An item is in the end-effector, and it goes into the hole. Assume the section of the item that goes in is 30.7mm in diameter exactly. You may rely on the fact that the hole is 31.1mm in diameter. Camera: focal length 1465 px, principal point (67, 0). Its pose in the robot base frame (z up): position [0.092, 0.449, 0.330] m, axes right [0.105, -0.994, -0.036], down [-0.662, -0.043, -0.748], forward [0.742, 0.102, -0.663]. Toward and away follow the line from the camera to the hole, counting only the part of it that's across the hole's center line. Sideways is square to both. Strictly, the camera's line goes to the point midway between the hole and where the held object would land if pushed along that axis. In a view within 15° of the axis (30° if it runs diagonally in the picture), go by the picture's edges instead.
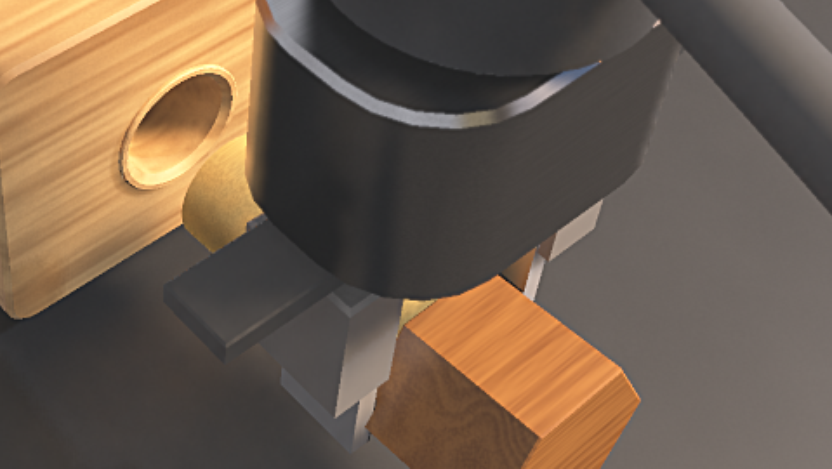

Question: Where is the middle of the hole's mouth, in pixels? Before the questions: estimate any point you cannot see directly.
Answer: (180, 129)
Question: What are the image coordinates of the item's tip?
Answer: (227, 185)
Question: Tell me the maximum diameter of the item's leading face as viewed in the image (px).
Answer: 121 px
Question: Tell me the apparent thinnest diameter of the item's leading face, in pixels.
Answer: 62 px
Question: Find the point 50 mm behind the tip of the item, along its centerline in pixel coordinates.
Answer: (374, 306)
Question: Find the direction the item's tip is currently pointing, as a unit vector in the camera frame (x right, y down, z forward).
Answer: [-0.60, -0.48, 0.64]
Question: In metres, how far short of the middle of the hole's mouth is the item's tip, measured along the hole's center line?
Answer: 0.019 m
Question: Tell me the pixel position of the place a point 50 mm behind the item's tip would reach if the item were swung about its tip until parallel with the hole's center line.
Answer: (370, 314)
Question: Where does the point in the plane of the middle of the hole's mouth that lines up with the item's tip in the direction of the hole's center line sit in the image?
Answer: (180, 142)
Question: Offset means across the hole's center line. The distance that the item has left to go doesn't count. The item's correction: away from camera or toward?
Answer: Toward the camera.
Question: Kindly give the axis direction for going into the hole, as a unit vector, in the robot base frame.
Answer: [0.74, 0.67, 0.00]
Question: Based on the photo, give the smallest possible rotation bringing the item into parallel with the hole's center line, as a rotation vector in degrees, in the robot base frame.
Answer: [2, -2, -1]
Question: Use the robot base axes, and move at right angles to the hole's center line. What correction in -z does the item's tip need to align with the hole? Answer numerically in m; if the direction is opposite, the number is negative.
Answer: -0.005
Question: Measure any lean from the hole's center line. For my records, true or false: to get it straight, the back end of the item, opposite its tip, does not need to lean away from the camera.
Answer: False
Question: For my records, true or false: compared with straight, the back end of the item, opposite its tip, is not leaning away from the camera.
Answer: True
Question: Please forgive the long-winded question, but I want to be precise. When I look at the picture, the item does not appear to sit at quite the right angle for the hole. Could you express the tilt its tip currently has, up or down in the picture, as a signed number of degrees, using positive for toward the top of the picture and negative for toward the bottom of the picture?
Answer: -2°
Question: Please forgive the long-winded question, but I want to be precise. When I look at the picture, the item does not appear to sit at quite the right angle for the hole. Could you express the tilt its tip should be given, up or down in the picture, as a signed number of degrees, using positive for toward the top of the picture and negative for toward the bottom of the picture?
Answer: +2°
